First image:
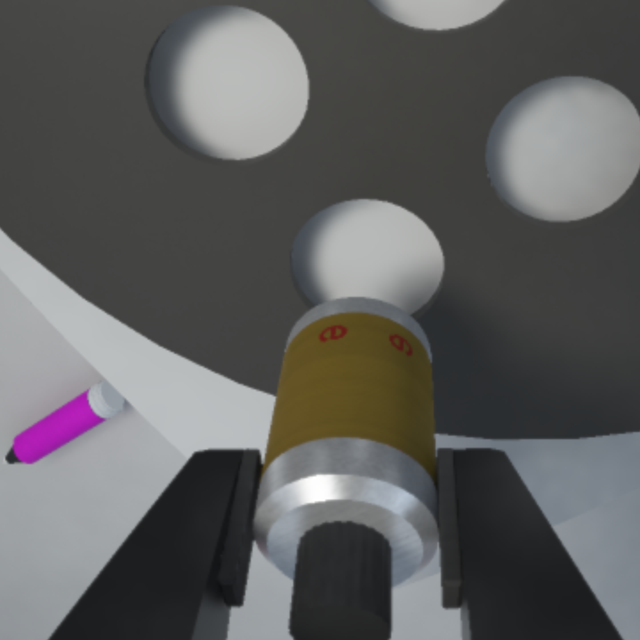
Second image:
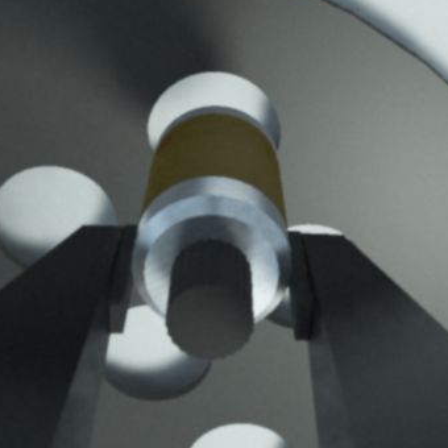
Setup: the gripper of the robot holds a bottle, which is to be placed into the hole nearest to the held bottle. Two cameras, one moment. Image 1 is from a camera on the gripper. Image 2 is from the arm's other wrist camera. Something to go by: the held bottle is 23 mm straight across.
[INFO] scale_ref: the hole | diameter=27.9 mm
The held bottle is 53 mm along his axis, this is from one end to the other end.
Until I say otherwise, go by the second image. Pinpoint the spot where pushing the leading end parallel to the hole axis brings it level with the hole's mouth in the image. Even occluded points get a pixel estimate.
(215, 121)
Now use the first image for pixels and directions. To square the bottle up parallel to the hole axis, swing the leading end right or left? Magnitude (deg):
1.2° right
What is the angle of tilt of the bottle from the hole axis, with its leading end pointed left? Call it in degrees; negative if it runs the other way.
1.2
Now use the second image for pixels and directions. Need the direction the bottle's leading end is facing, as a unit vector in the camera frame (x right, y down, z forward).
[0.01, -0.40, 0.91]
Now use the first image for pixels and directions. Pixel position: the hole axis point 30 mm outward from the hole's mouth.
(354, 372)
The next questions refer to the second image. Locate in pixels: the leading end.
(215, 160)
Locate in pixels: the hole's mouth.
(213, 135)
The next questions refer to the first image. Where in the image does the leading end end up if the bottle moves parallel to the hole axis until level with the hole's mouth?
(366, 285)
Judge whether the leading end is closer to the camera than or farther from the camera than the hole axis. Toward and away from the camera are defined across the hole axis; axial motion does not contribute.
Farther
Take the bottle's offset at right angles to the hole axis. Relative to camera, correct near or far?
Near
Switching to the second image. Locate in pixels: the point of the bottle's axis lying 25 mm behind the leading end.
(213, 222)
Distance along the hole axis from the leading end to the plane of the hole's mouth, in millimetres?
19.8 mm
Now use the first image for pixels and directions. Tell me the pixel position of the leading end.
(358, 350)
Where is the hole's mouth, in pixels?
(366, 269)
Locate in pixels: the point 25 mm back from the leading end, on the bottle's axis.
(350, 460)
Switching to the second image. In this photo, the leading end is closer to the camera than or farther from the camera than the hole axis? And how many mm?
3.3 mm closer
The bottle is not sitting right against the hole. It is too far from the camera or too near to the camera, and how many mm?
Too near to the camera, by 3.3 mm.
